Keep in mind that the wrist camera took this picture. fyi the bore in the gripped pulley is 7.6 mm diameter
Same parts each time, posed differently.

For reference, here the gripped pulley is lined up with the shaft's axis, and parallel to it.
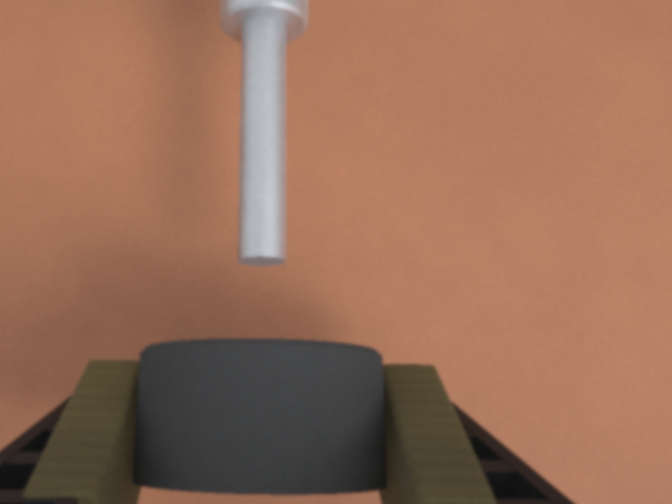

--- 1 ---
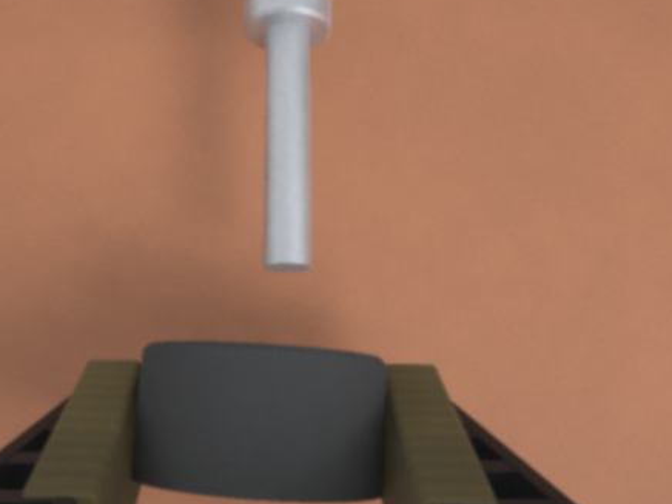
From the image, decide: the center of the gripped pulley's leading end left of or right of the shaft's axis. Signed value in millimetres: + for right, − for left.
-3.4
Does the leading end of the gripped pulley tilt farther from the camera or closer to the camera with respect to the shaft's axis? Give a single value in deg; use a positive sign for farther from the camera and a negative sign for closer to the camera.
-1.9
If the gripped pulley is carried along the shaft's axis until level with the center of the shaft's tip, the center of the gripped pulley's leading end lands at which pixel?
(264, 267)

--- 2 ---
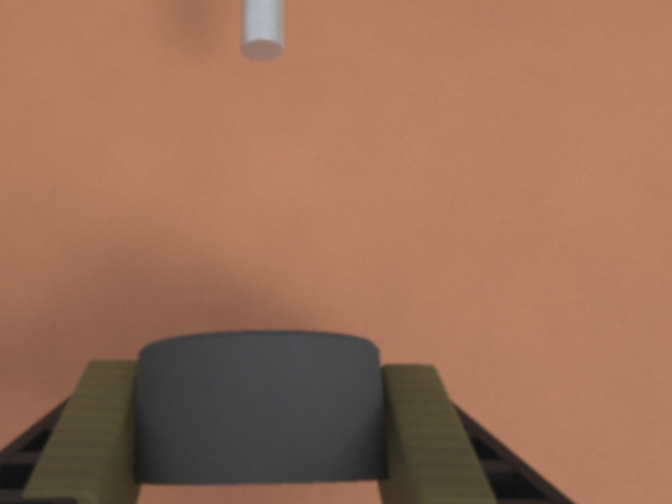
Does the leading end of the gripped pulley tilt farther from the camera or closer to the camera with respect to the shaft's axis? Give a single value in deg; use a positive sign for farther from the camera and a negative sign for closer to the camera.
+0.1
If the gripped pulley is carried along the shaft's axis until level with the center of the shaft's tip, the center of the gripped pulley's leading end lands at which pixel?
(261, 43)

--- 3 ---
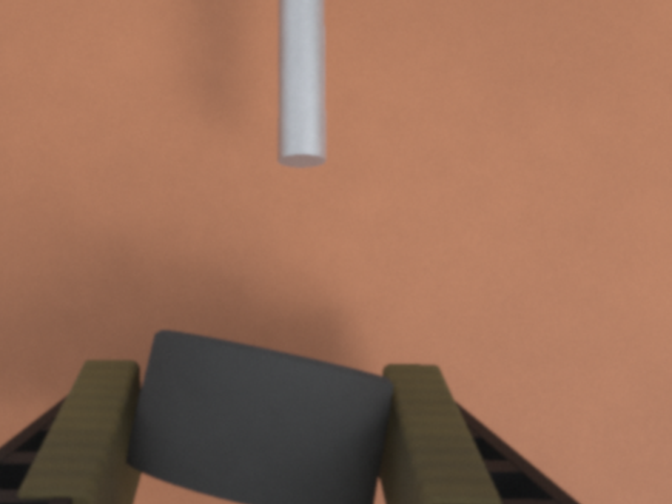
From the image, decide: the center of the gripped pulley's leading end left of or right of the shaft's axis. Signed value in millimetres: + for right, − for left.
-4.1
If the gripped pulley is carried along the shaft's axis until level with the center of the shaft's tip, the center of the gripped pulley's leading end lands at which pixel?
(274, 163)
